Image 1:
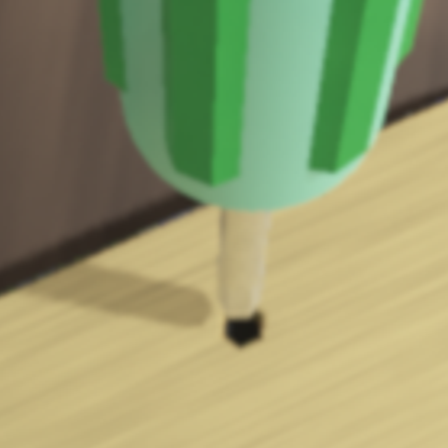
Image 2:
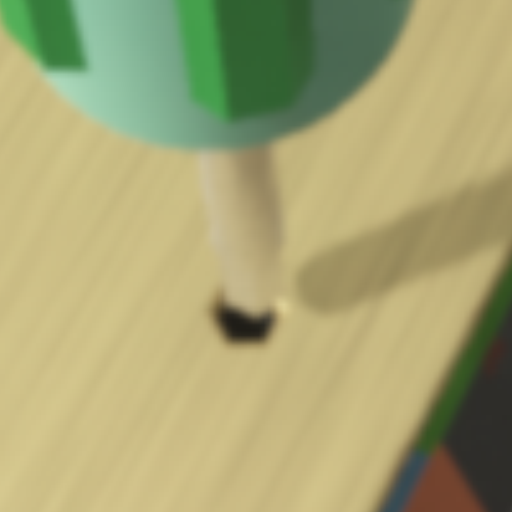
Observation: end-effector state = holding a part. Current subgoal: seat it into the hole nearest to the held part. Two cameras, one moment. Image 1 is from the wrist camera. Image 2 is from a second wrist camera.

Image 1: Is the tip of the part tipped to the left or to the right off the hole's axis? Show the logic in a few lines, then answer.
Tip at x=238, y=298
50 mm back along its center line: x=252, y=108
If it were straight, that would be at x=225, y=103
The difference has a component of 26.6 px to the right
At about 12.48 px/mm, that's 26.6 / 12.48 = 2.1 mm
Its back end leans asin(2.1 / 50) = 2° that way, so its tip points to the left
Answer: Left

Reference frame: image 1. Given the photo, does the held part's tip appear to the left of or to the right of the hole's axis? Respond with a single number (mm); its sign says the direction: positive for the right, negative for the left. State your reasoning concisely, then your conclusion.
Tip at x=238, y=298, hole at x=242, y=324
Gap along the axis ≈ 6.8 mm
Pushed straight in, it lands at x=240, y=318
Its miss has a component of 1.8 px to the left
Scale that way ≈ 9.45 px/mm
Offset = 1.8 / 9.45 = 0.2 mm
Answer: -0.2
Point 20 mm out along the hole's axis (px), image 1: x=238, y=261
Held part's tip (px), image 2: x=254, y=282
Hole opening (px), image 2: x=246, y=310
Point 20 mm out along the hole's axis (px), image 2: x=246, y=209
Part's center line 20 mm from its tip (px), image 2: x=241, y=181
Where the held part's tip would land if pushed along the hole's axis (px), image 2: x=254, y=315
